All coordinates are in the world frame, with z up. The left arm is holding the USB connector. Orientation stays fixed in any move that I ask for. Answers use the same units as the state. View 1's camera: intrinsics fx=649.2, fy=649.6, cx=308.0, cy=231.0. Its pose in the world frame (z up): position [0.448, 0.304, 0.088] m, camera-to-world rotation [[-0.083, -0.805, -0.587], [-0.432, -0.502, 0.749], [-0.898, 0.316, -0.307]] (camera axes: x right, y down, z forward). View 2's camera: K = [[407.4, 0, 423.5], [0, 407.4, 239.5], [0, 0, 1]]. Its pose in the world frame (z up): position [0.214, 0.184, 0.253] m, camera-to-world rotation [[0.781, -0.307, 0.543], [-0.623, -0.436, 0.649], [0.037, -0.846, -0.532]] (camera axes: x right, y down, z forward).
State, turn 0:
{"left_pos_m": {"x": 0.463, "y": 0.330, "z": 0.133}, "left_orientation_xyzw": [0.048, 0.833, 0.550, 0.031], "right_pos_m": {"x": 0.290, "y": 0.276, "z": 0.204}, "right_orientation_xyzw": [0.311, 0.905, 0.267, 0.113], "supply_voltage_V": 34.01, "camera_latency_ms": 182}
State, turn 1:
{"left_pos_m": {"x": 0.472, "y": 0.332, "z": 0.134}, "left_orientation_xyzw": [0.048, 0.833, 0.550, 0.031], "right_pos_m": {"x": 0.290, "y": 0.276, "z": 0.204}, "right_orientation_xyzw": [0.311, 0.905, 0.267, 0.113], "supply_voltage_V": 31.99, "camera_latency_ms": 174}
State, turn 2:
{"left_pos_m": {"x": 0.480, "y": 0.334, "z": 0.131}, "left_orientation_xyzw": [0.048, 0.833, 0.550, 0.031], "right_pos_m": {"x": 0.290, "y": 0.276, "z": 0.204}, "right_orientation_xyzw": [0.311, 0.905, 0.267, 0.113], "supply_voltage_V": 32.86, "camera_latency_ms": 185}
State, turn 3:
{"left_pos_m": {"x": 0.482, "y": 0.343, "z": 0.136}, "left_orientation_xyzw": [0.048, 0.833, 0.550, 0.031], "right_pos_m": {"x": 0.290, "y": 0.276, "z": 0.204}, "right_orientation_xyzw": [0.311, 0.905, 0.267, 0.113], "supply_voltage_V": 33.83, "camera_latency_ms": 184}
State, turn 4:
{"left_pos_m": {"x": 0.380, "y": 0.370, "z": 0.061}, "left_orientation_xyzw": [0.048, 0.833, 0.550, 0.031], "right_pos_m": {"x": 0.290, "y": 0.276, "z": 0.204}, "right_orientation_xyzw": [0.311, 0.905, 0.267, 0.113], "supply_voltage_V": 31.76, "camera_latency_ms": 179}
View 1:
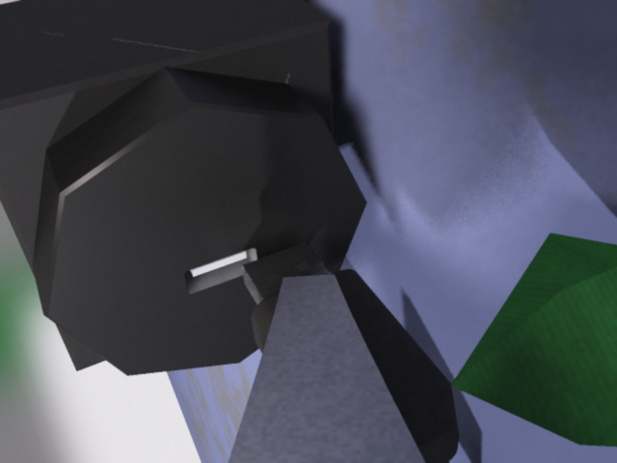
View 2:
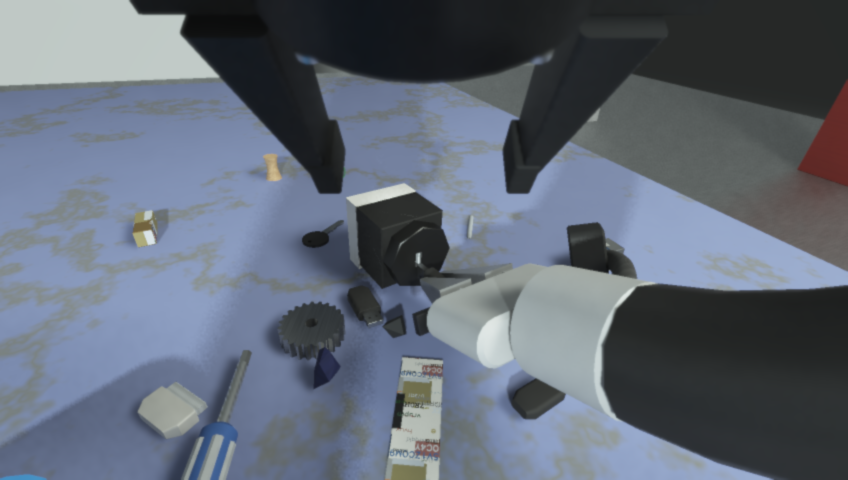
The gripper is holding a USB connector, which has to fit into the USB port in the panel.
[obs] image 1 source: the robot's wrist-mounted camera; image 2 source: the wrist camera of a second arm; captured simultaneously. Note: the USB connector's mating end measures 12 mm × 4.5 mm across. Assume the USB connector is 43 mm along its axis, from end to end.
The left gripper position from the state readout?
{"x": 0.380, "y": 0.370, "z": 0.061}
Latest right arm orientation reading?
[0.311, 0.905, 0.267, 0.113]
